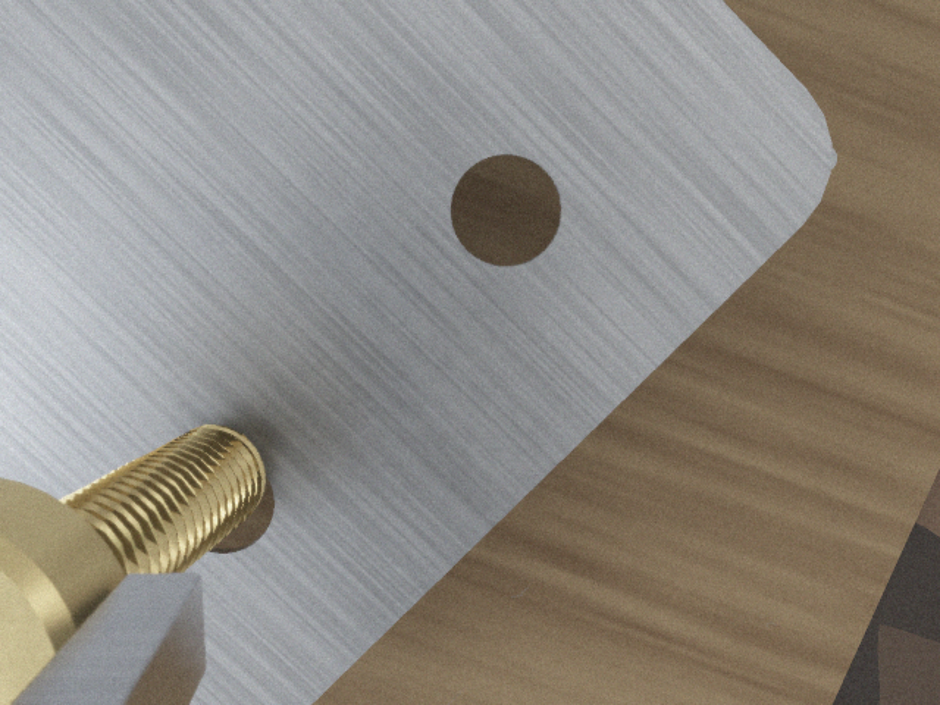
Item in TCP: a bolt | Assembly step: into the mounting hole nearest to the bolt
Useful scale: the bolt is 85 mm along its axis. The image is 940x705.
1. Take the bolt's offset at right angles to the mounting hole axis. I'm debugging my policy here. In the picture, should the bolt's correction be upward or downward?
Downward

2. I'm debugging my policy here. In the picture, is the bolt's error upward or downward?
Upward
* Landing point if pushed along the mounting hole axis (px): [220, 471]
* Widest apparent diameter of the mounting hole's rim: 108 px
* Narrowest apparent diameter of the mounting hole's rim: 102 px
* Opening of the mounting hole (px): [221, 502]
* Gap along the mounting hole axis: 2.5 mm
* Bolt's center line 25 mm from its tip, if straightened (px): [180, 514]

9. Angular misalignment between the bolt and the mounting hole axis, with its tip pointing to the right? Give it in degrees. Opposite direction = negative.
8

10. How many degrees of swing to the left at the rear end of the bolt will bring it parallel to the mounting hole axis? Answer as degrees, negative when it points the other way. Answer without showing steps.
-8
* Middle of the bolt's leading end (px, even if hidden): [217, 474]
